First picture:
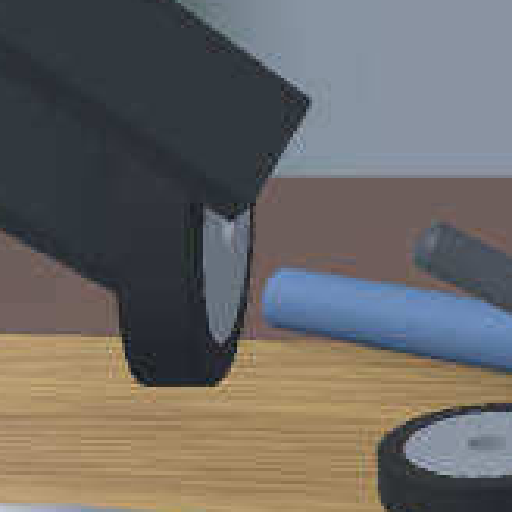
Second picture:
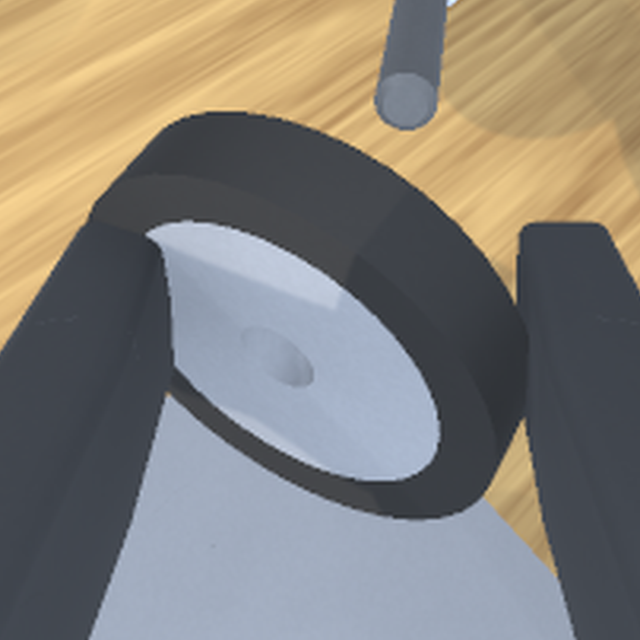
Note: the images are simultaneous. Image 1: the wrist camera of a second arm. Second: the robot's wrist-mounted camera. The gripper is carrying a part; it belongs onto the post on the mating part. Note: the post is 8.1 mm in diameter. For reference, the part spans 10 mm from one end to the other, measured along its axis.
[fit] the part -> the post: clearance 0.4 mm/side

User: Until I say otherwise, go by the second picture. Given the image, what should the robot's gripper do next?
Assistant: Tilt the part's tail end 20° right and 22° towards the camera, pivoting on its leading end. Move the part 5.1 mm right and 9.2 mm towards the camera. Then push it straight on.
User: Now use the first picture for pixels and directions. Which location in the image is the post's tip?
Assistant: (422, 240)
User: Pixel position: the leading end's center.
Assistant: (228, 219)
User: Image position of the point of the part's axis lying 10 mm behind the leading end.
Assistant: (160, 218)
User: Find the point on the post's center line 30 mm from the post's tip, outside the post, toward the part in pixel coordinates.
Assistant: (245, 150)
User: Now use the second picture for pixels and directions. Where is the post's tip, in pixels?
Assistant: (405, 106)
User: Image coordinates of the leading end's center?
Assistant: (327, 283)
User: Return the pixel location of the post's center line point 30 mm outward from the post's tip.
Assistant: (385, 234)
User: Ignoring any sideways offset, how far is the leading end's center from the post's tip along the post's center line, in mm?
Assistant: 27.1 mm
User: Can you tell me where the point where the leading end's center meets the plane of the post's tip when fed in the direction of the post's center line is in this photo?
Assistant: (353, 162)
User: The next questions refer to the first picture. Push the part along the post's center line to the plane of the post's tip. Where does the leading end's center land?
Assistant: (388, 298)
